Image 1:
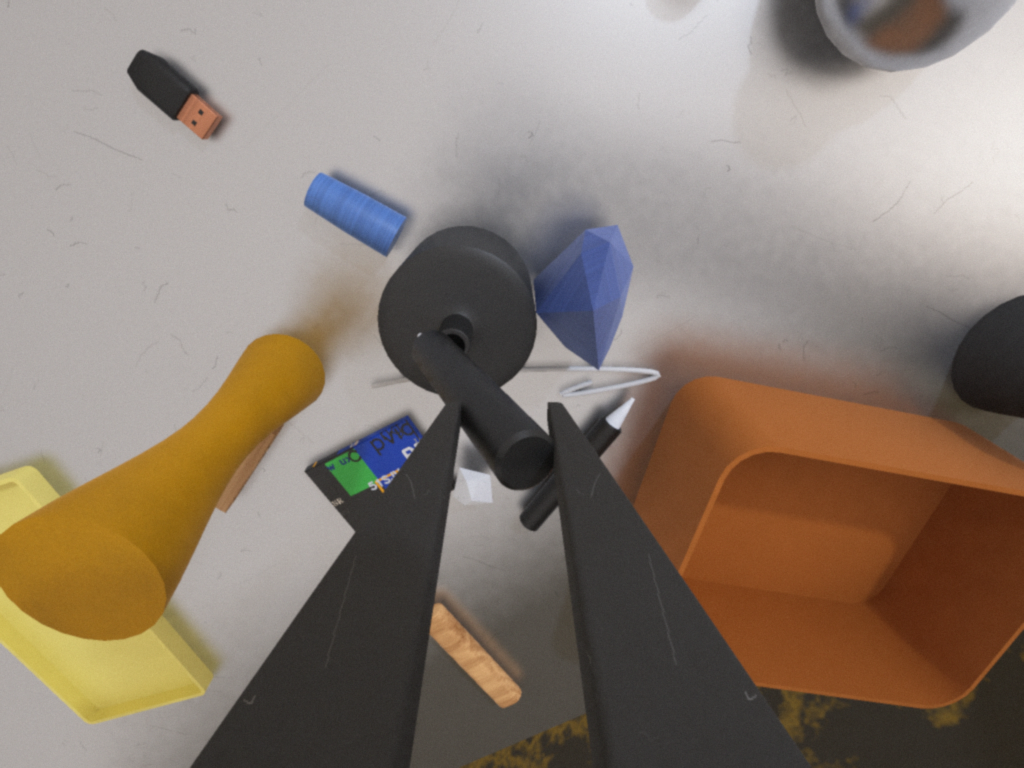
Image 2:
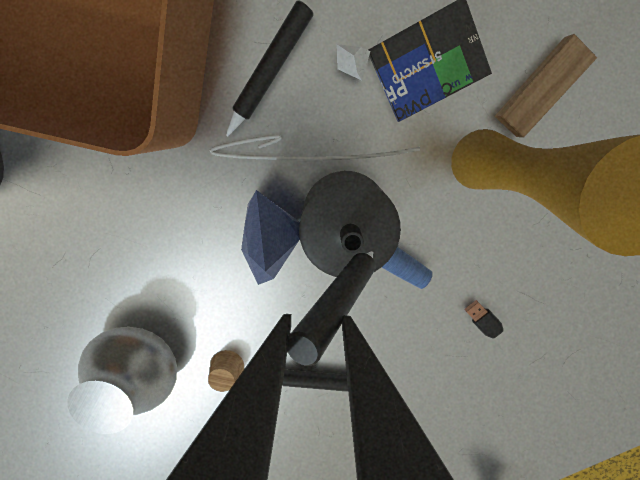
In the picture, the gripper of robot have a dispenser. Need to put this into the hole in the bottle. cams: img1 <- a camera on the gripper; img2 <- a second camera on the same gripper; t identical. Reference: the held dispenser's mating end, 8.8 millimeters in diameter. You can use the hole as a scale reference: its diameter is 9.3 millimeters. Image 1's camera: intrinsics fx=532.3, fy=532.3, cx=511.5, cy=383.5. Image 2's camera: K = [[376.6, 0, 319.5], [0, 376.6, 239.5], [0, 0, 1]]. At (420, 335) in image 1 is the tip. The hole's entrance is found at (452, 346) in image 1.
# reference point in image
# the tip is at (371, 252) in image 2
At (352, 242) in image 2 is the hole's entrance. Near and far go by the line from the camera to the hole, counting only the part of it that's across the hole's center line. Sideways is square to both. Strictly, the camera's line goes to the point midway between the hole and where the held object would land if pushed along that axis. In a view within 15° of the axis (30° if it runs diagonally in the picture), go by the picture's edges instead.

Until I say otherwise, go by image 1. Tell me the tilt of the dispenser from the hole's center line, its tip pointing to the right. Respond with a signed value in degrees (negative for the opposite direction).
-18
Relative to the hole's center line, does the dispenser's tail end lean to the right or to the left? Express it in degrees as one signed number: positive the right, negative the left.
18
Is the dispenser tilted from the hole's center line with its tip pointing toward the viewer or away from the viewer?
Away
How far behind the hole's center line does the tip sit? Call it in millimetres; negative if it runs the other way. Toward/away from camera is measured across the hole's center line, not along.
-1
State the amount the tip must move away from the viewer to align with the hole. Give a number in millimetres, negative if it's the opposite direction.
1
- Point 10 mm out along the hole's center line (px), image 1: (449, 356)
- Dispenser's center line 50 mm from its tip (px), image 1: (461, 384)
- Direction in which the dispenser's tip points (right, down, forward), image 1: [-0.37, -0.34, 0.87]
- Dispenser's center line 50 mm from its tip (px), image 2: (343, 292)
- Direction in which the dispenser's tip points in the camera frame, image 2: [0.37, -0.32, 0.88]
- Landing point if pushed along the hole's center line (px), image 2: (371, 251)
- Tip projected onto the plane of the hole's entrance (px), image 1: (421, 333)
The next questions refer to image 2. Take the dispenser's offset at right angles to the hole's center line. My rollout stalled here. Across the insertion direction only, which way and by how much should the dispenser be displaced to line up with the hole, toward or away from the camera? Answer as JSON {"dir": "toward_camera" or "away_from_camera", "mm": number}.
{"dir": "toward_camera", "mm": 8}
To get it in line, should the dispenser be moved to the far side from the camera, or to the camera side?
To the camera side, 8 mm.
